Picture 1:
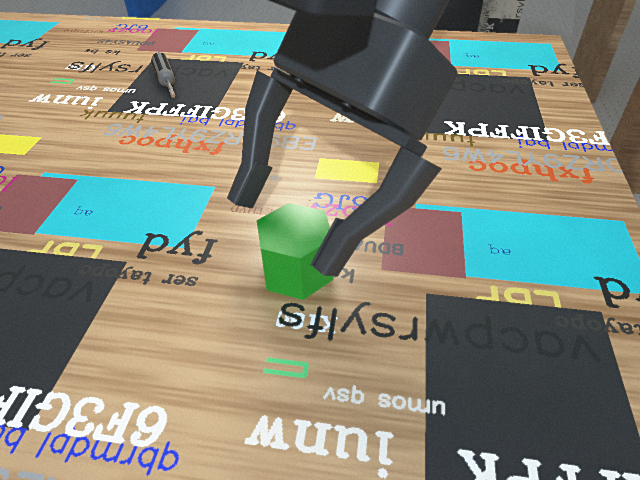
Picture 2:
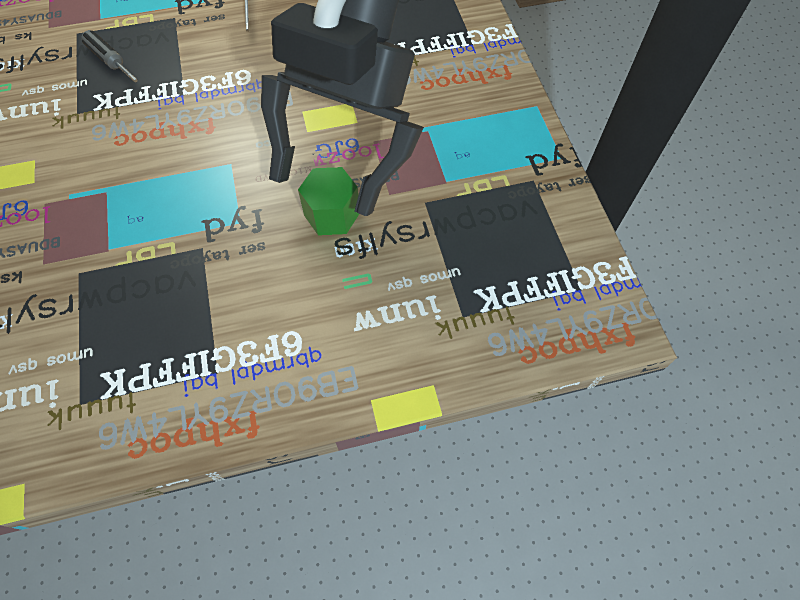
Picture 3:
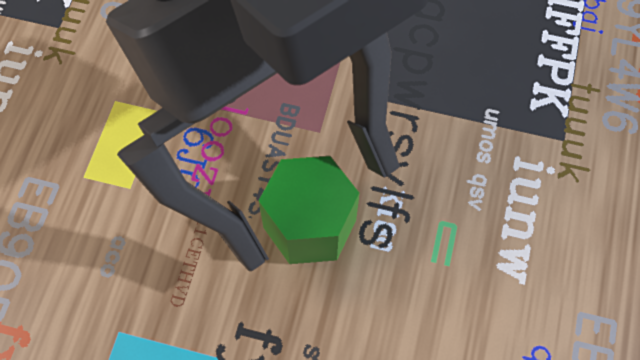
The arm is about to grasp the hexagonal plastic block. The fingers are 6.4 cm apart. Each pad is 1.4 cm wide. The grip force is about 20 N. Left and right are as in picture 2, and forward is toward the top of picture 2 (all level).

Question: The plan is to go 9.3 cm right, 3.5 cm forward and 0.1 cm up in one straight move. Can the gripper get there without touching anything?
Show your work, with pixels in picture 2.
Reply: Path of the gripper's tip: [320, 195] to [440, 159]
Height above the table: 3.7 cm to 3.8 cm
After 1.9 cm, a finger hits the hexagonal plastic block at [309, 173].
Answer: No
